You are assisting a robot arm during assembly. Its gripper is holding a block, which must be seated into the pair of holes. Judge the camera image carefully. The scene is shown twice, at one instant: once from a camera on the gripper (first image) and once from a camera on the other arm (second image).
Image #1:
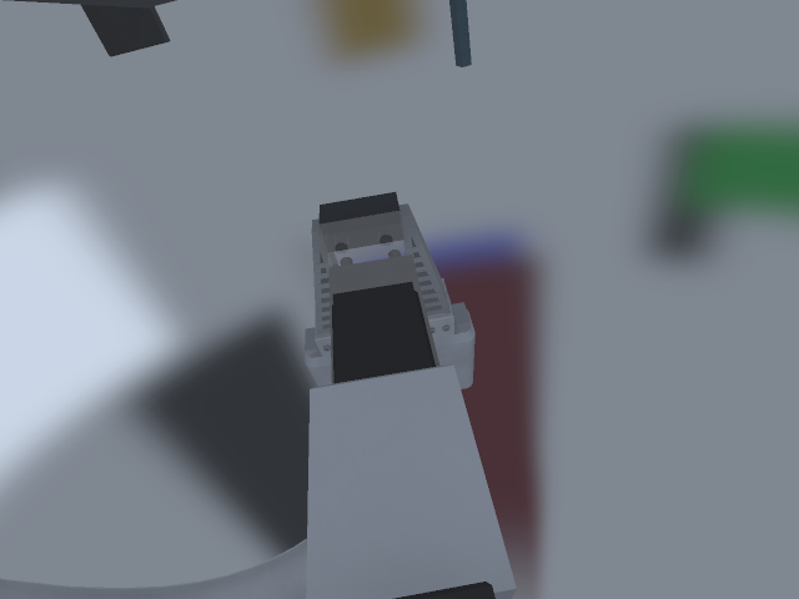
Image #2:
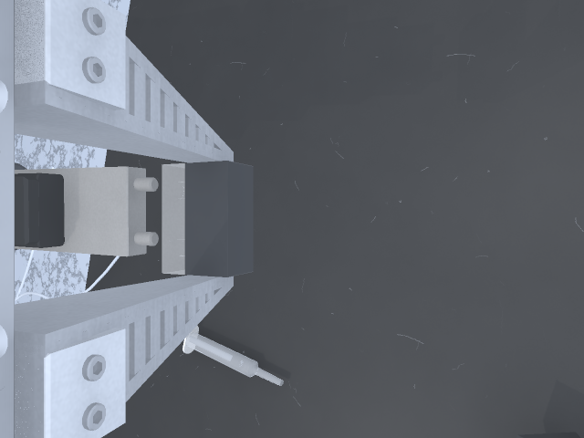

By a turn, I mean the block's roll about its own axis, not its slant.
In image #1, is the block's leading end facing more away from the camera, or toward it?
away
